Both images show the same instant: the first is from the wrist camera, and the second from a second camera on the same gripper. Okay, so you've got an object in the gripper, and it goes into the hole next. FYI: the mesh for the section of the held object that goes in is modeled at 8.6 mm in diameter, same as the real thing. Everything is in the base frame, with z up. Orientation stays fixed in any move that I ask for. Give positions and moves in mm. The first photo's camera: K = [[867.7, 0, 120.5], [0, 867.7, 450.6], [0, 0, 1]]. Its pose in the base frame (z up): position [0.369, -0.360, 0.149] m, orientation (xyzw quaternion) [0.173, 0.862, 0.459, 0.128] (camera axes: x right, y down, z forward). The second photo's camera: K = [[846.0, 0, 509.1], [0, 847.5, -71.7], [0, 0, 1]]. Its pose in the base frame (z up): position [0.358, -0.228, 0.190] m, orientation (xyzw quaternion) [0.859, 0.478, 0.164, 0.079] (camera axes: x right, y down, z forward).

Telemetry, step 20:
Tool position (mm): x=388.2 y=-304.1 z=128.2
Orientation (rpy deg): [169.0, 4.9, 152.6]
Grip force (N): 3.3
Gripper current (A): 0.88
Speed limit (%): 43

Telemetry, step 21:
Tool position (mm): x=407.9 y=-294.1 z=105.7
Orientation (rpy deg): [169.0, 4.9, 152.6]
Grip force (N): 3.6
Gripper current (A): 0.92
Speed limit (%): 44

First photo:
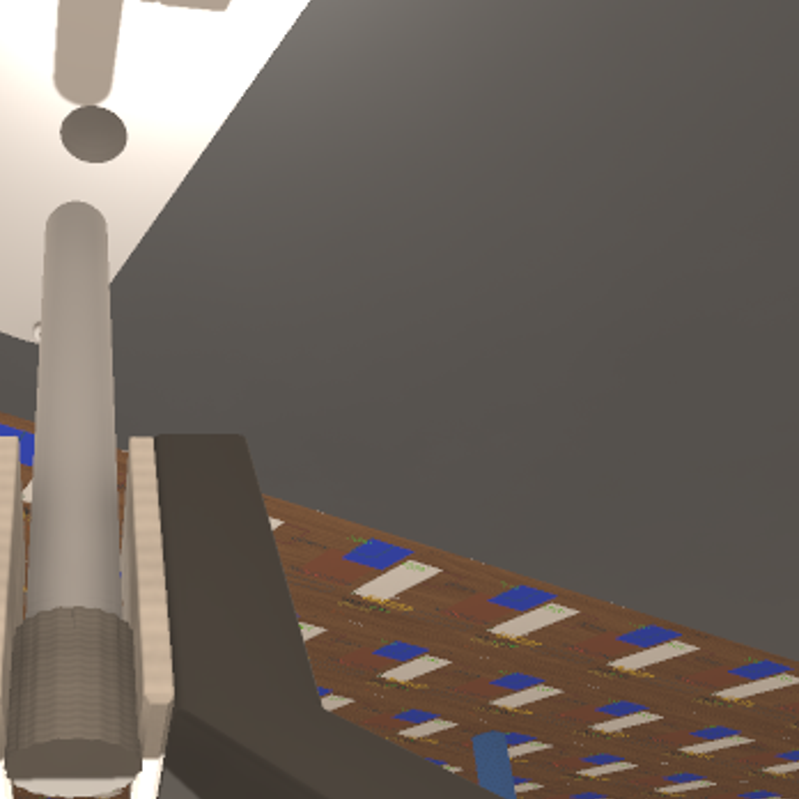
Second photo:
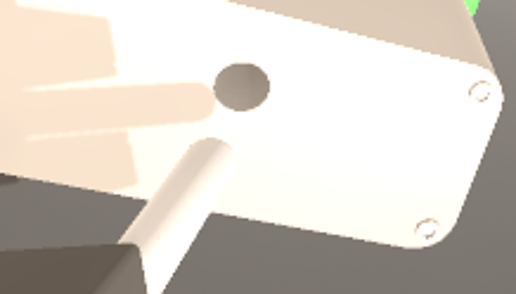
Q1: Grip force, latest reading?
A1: 3.6 N
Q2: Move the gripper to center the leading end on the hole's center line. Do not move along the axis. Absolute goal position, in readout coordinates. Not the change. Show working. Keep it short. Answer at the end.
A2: Now at x=407.9 y=-294.1 z=105.7
Move by x=0.8 y=2.8 z=0.0
x: 407.9 + 0.8 = 408.7
y: -294.1 + 2.8 = -291.3
z: 105.7 + 0.0 = 105.7
Answer: x=408.7 y=-291.3 z=105.7
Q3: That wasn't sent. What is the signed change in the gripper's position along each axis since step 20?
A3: x=19.7 y=10.0 z=-22.5
